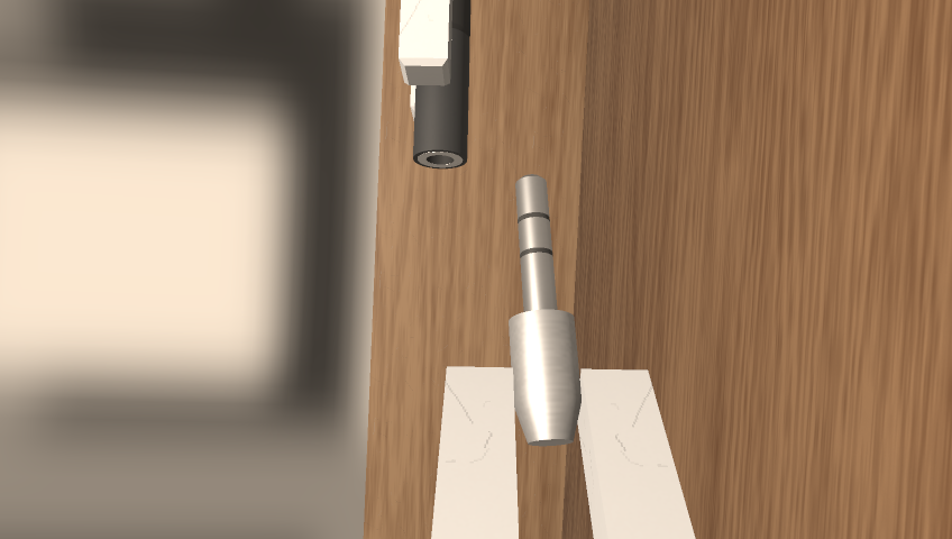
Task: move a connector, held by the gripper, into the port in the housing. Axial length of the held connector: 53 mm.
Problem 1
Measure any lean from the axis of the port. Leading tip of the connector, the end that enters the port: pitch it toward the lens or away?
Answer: Toward the lens

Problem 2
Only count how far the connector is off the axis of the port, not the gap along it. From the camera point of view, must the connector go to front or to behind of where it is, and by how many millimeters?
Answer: To behind, 23 mm

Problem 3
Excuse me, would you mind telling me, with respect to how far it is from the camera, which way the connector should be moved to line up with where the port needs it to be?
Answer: Farther from the camera

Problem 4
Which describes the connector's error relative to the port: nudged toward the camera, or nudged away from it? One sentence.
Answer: It's nudged toward the camera.

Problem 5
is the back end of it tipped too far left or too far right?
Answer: right

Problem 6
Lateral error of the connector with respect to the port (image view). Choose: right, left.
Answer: Right

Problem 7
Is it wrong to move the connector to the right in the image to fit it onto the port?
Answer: Yes
